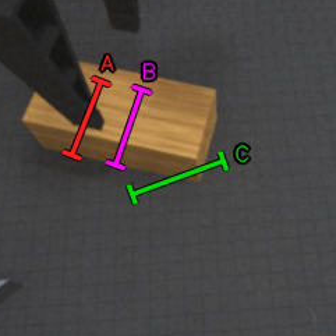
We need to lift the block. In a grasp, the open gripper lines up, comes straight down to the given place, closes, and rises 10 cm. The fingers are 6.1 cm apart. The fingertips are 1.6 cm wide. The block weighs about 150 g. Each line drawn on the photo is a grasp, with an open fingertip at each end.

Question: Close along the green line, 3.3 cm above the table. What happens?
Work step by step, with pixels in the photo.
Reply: Open fingertips: (132, 194) and (223, 160)
Way in: clear.
The fingers overlap it by 1.0 cm from their tips.
They only catch its edge, so the first finger pushes it aside.
Answer: A finger catches its edge, and pushes it aside.
